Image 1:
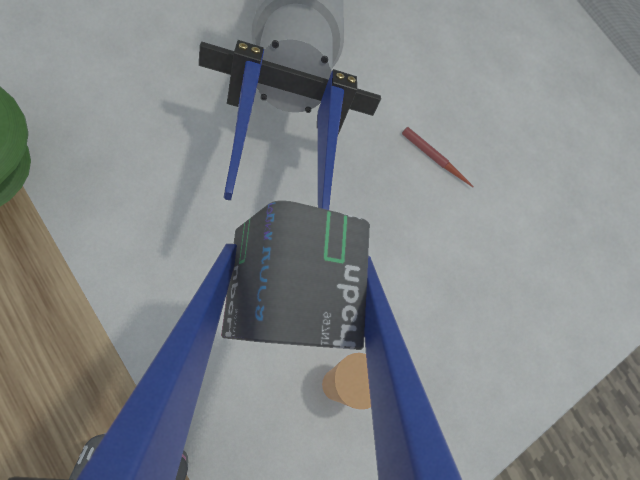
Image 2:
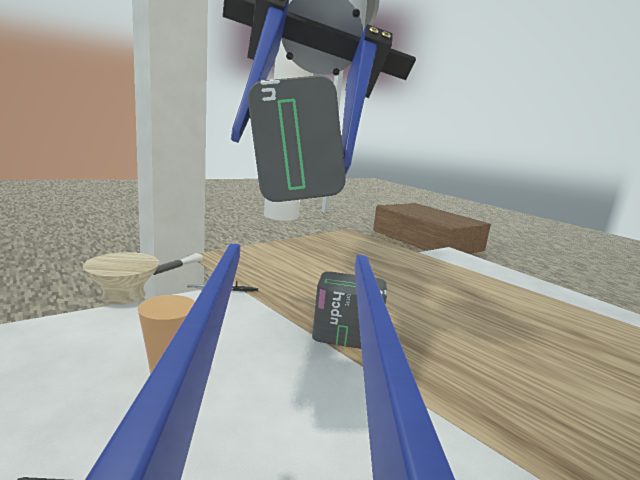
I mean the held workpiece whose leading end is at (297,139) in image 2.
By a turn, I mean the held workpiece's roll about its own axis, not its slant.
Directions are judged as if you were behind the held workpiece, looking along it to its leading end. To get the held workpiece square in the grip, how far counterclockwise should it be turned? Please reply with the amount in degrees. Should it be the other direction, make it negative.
23
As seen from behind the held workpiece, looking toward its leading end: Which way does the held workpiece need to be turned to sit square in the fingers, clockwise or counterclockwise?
Counterclockwise
